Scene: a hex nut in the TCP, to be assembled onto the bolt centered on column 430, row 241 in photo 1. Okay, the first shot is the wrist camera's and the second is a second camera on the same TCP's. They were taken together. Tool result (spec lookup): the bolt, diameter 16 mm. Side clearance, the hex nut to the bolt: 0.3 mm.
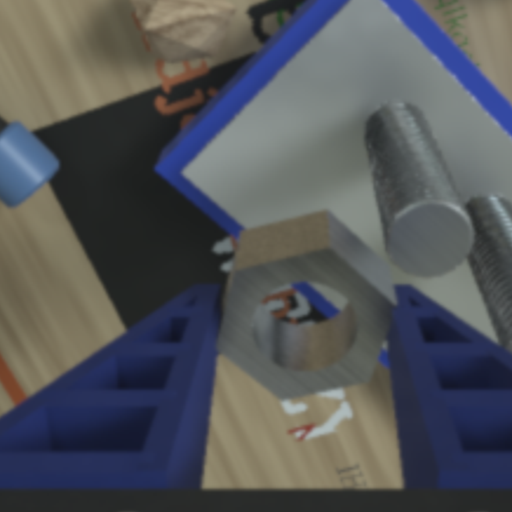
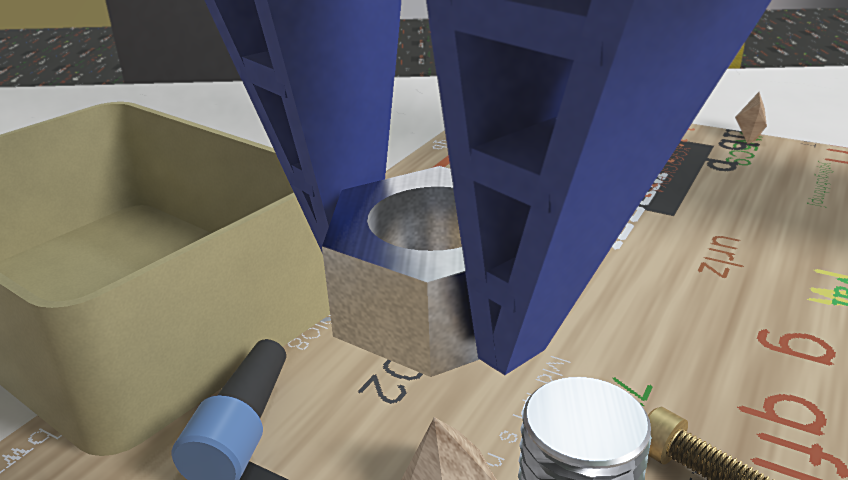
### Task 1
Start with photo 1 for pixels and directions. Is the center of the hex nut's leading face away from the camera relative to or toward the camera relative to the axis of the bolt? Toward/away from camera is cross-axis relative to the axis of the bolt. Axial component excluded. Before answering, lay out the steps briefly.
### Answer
Photo 1: leading end at (304, 284), bolt at (430, 241)
Photo 2: leading end at (436, 305), bolt at (586, 416)
Let g be the gap along the axis, d the offset away from photo 1's camera, and s the offset to the right in photo 1
s ≈ -22.6 mm
In photo 1 it looks 0.8 mm out along the axis: 0.46 g + 0.87 d + 0.15 s = 0.8
In photo 2 it looks 11.2 mm out along the axis: 0.74 g - 0.62 d - 0.27 s = 11.2
Solving: g = 7.6 mm, d = 0.8 mm
Final answer: away
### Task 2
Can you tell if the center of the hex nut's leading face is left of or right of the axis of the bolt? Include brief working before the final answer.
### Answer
Leading end at (304, 284), bolt at (430, 241)
Gap along the axis ≈ 7.4 mm
Pushed straight on, it lands at (304, 264)
Its miss has a component of 127.7 px left
Scale that way ≈ 5.64 px/mm
Offset = 127.7 / 5.64 = 22.6 mm
Final answer: left
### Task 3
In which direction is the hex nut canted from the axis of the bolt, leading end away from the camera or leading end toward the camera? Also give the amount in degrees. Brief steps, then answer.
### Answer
If it were straight, the hex nut would be seen about 29° from end-on
It's seen about 30° from end-on
Its back end leans 30 - 29 = 1° away from the camera, so its leading end points toward the camera
Final answer: toward, 1°
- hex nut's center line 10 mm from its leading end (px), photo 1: (304, 315)
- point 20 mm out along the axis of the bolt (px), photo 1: (447, 298)
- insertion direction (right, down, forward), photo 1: [0.00, -0.45, 0.89]
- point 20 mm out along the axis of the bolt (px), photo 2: (602, 278)
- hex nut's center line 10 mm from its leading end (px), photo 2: (434, 241)
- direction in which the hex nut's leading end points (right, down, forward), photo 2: [0.03, 0.86, 0.51]
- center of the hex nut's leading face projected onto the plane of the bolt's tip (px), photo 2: (437, 349)
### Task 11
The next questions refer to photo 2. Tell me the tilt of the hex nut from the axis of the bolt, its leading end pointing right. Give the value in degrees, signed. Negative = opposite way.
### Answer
1
